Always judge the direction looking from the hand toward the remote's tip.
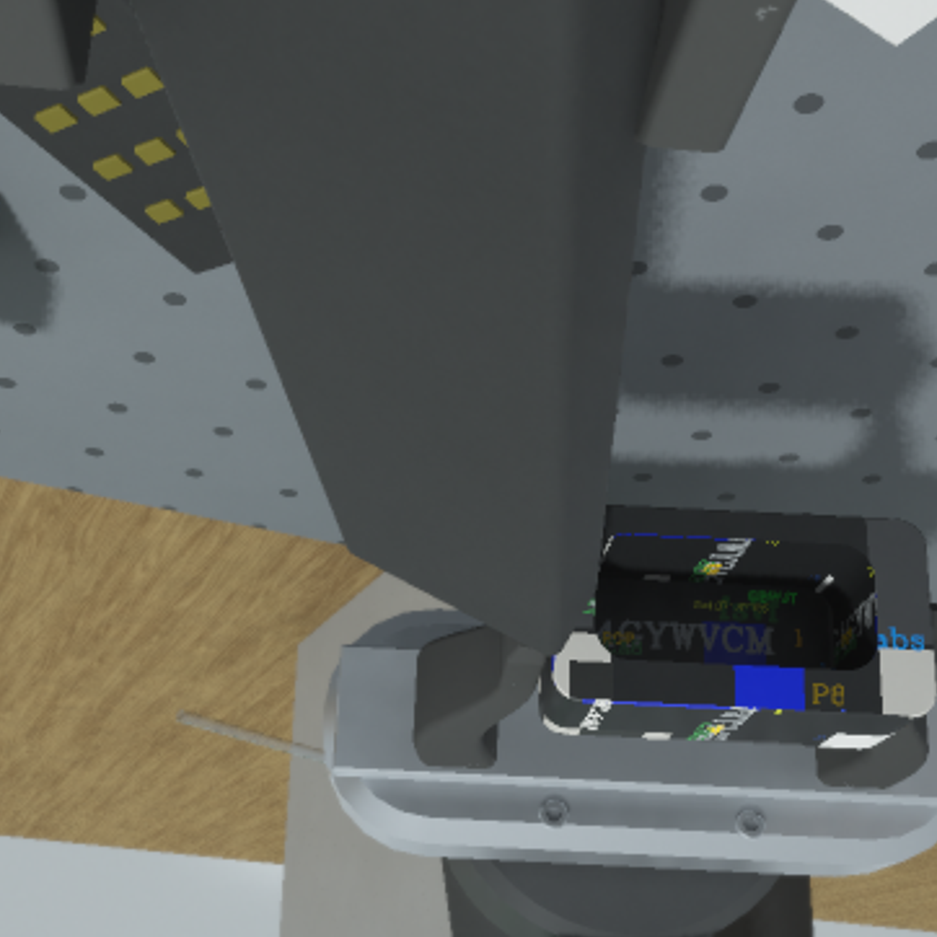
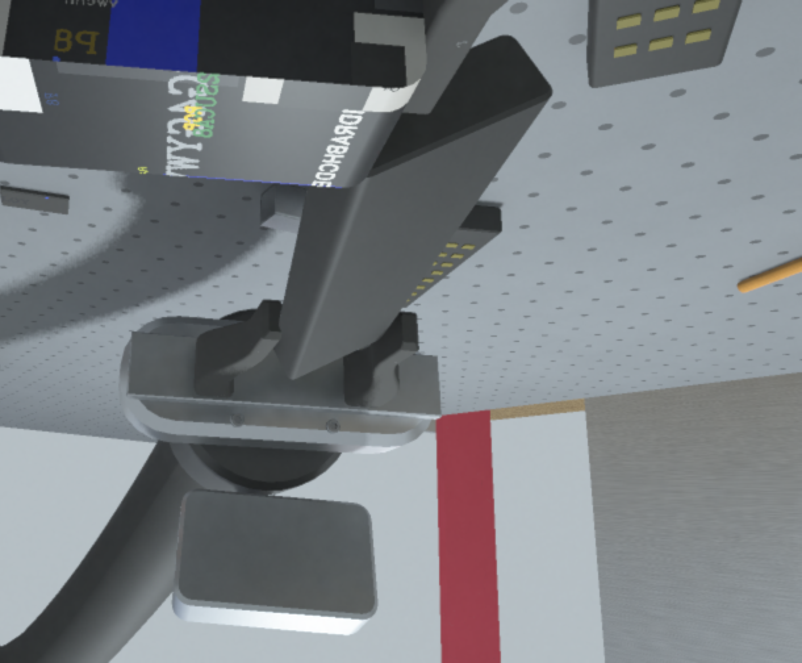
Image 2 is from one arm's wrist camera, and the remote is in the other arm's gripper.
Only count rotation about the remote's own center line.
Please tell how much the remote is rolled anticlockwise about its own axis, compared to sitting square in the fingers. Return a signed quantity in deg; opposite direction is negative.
-27
